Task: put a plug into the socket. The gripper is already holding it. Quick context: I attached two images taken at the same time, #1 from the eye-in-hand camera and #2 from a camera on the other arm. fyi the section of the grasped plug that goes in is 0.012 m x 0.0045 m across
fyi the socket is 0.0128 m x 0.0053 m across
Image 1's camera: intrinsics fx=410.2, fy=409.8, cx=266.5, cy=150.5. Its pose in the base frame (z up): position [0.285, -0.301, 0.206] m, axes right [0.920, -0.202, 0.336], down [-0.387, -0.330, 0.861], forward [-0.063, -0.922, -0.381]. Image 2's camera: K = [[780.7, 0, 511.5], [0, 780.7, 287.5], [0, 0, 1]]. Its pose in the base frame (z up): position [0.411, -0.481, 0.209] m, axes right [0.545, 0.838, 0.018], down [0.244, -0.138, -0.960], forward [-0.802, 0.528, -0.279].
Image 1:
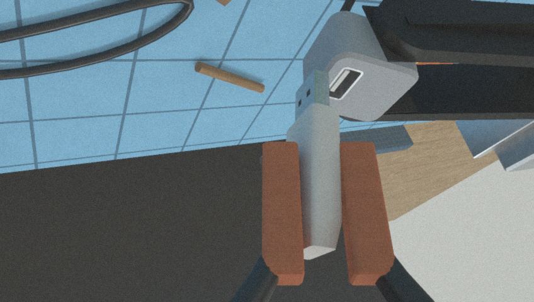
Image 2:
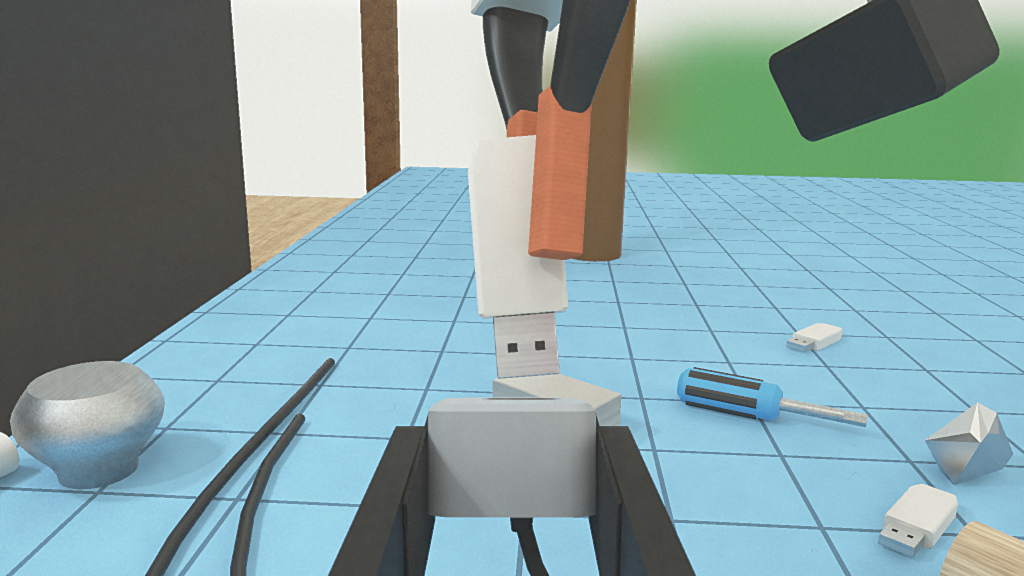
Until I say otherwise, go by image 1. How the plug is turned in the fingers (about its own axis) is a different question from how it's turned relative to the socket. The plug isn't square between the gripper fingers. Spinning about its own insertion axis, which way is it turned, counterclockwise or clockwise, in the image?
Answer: clockwise
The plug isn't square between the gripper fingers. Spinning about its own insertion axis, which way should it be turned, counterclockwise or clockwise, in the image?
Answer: counterclockwise
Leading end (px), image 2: (528, 376)
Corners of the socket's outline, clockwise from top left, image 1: (345, 68), (361, 72), (339, 99), (324, 95)
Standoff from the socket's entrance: 3.9 mm
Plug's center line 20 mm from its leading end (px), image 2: (520, 274)
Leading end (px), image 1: (311, 82)
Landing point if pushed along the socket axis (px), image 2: (528, 396)
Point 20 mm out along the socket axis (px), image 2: (521, 288)
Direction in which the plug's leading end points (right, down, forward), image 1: [0.05, -0.90, 0.44]
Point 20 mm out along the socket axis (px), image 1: (347, 142)
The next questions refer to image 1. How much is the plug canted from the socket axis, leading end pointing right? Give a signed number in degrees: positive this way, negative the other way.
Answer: +2
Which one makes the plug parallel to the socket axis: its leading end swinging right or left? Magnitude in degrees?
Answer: 2° left
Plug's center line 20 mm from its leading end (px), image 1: (311, 147)
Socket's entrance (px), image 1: (342, 84)
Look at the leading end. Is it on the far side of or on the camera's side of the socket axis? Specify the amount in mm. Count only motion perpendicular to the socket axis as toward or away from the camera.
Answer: 6.6 mm to the camera's side
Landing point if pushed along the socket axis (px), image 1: (311, 71)
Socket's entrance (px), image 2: (521, 399)
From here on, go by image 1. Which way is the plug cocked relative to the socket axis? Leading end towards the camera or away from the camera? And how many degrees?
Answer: 4° towards
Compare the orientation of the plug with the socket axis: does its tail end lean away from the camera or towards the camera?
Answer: Away
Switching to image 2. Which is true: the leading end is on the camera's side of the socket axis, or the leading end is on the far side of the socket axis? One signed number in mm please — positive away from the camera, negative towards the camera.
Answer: +10.7
